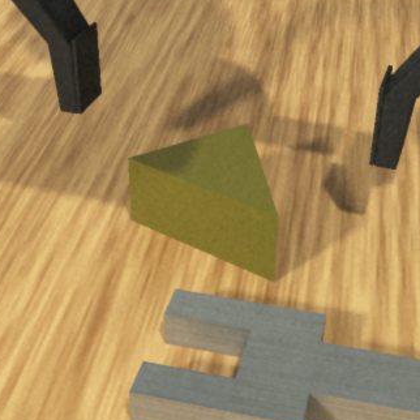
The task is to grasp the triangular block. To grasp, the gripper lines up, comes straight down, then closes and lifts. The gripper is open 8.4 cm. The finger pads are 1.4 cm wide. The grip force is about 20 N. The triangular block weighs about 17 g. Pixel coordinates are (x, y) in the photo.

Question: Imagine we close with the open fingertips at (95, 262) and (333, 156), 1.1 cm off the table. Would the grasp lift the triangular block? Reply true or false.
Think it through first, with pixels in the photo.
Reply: Way in: clear.
The fingers overlap it by 1.0 cm from their tips.
Width at the pads: 2.6 cm
Once gripped, the pads press on it about 25° from head-on.
Weight: about 17 g
Center of mass: (216, 195), 0.5 cm horizontally from the middle of where it's gripped
The pads can hold that.
Answer: true
